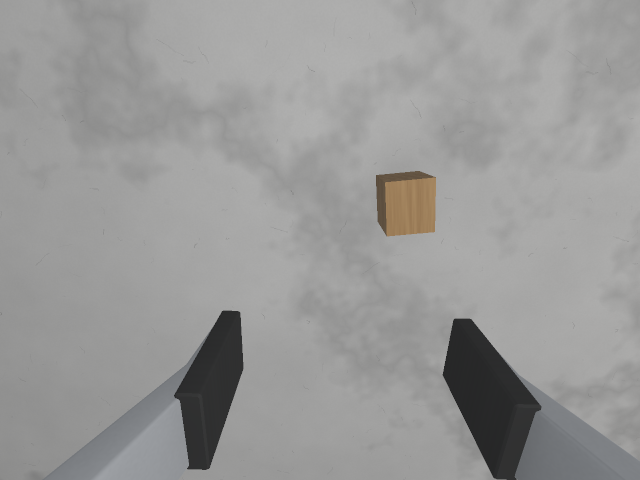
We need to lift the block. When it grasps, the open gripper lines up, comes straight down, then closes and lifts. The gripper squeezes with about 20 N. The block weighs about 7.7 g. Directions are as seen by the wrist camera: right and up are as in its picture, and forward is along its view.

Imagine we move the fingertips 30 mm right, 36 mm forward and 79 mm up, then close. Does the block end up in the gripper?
No

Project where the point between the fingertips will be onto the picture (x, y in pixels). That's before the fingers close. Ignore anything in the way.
(404, 146)
